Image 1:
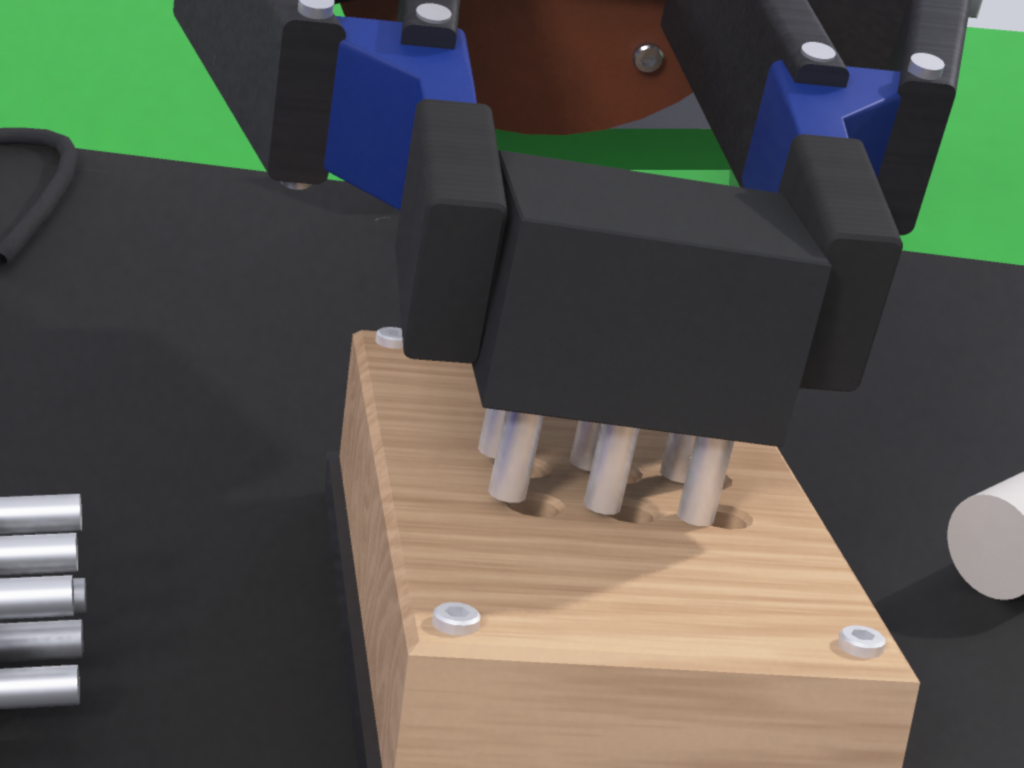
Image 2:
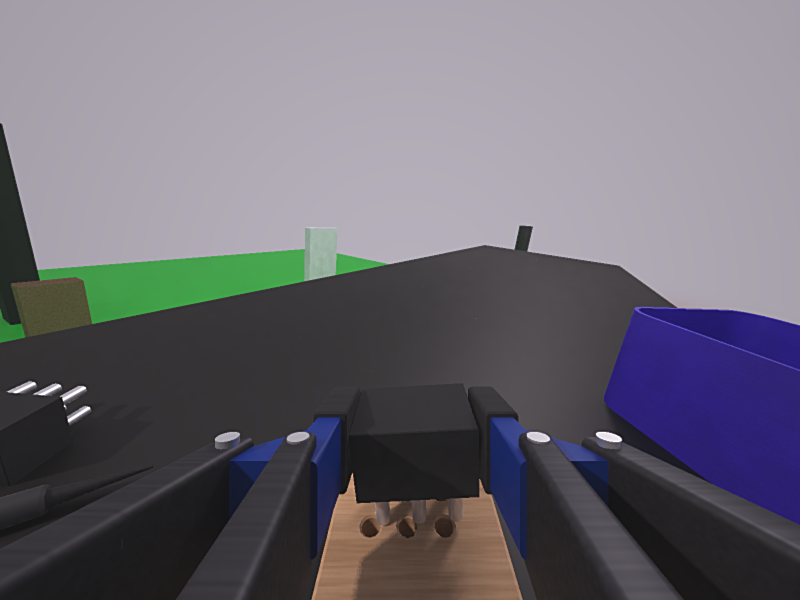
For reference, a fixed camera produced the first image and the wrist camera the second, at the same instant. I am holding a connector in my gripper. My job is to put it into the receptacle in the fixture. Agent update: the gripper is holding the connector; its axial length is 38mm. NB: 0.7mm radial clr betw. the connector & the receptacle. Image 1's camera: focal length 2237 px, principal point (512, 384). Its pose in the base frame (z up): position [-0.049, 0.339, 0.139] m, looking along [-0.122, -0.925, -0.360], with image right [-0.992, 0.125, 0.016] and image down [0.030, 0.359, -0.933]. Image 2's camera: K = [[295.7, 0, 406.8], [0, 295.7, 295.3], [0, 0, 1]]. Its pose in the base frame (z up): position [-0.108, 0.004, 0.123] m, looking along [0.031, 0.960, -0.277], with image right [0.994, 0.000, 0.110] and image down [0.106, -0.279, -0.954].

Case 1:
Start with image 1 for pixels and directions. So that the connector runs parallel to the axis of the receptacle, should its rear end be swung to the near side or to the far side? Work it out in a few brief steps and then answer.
If it were straight, the connector would be seen about 68° from end-on
It's seen about 66° from end-on
Its rear end leans 68 - 66 = 2° to the near side, so its leading end points to the far side
Answer: Far side

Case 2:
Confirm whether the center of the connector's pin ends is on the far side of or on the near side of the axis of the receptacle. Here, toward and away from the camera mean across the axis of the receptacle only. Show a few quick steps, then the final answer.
Image 1: leading end at (594, 483), receptacle at (621, 490)
Image 2: leading end at (418, 500), receptacle at (407, 507)
Let g be the gap along the axis, d the offset away from image 1's camera, and s the offset to the right in image 1
s ≈ -3.5 mm
In image 1 it looks 0.4 mm out along the axis: 0.92 g + 0.38 d = 0.4
In image 2 it looks 2.2 mm out along the axis: 0.62 g - 0.77 d + 0.17 s = 2.2
Solving: g = 1.5 mm, d = -2.5 mm
Answer: Near side

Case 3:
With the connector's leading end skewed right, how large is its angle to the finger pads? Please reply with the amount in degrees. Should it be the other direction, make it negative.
-4
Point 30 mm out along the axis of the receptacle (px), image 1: (656, 266)
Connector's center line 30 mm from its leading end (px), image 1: (646, 263)
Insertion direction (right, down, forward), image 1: [-0.12, 0.93, 0.34]
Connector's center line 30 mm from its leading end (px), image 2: (413, 426)
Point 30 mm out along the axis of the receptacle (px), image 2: (407, 436)
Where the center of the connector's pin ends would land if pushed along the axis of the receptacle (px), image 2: (418, 503)
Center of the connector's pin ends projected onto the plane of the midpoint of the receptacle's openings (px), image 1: (593, 494)

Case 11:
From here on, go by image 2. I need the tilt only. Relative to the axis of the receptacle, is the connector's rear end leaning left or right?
Left

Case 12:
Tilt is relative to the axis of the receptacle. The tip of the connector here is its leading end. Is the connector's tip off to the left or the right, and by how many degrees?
The right, 4°

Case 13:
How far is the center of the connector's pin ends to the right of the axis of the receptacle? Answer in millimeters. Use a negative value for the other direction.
3.9
